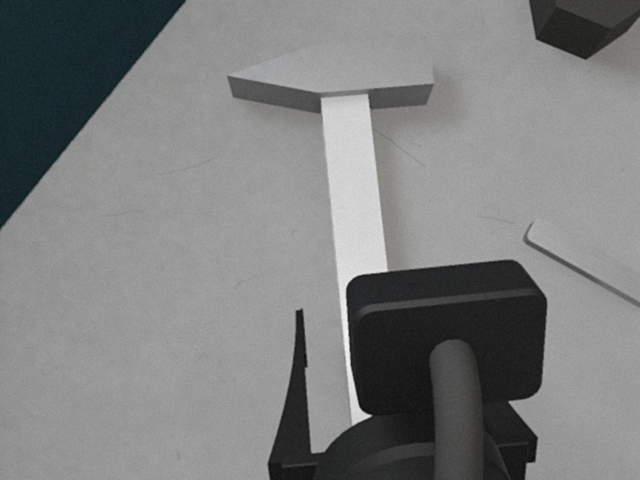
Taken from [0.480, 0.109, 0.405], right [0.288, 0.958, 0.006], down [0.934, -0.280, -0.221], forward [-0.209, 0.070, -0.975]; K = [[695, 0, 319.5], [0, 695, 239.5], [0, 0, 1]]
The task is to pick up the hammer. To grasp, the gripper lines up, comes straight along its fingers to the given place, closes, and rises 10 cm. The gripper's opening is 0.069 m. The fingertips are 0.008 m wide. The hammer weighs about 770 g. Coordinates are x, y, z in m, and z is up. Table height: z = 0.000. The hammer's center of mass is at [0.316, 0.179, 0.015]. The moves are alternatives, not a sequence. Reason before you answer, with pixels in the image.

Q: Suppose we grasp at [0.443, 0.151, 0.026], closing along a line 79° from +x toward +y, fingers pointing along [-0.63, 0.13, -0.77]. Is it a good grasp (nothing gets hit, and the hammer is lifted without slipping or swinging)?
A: Open fingertips: [306, 312] and [432, 300]
Their height above the table: 0.026 m
Way in: clear.
Between the pads: nothing. They close 0.001 m short of it.
Answer: No.

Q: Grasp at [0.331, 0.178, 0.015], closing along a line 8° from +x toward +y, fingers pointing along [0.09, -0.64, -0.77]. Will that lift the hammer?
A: Open fingertips: [330, 69] and [380, 167]
Their height above the table: 0.015 m
Way in: a finger hits the hammer at [357, 44].
Answer: No
